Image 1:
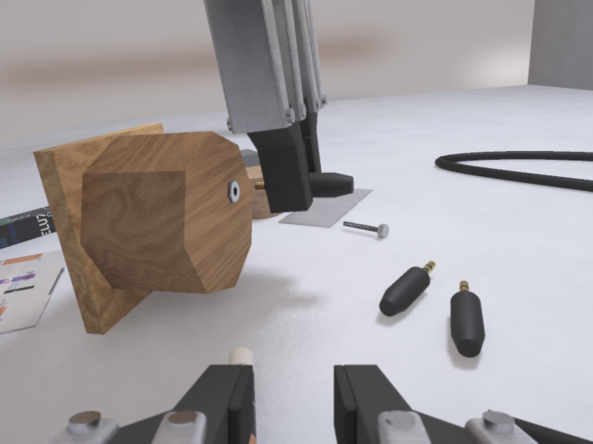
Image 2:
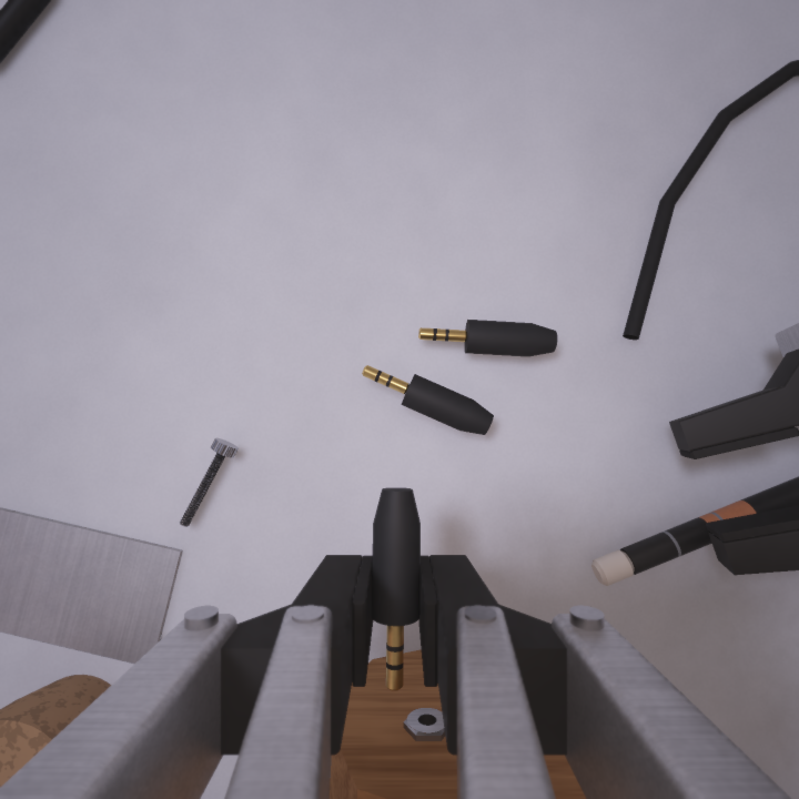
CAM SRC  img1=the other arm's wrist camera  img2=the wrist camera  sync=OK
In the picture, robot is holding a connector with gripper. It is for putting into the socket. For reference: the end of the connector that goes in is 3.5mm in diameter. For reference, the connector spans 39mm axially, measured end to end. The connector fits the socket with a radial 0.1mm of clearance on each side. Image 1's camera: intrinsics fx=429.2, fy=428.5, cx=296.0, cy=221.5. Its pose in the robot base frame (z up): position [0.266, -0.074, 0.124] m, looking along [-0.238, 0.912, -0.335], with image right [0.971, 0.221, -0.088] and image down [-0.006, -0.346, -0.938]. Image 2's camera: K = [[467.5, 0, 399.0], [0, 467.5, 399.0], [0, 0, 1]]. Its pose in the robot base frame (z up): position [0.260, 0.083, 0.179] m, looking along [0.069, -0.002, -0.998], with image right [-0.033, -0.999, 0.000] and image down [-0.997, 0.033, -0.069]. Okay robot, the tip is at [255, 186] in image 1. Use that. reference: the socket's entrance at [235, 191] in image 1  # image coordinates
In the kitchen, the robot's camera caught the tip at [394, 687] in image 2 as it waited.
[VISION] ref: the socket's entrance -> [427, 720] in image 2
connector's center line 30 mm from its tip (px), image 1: [328, 185]
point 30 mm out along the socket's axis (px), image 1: [308, 190]
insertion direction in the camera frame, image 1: [-0.96, -0.01, 0.27]
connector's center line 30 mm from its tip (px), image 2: [396, 536]
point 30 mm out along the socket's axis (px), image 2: [426, 566]
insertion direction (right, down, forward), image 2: [0.00, 1.00, -0.07]
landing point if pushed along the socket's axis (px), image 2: [394, 720]
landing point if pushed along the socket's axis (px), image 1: [241, 186]
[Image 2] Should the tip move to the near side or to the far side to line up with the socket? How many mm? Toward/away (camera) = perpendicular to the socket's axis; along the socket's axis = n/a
far side, 0.2 mm
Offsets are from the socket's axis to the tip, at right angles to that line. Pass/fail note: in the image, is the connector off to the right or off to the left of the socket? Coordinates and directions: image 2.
Off to the left
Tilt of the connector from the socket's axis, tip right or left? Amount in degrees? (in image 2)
left, 1 degree
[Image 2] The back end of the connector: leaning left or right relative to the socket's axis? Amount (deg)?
right, 1 degree
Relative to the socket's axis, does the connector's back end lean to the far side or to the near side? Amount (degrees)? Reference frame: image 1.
near side, 1 degree
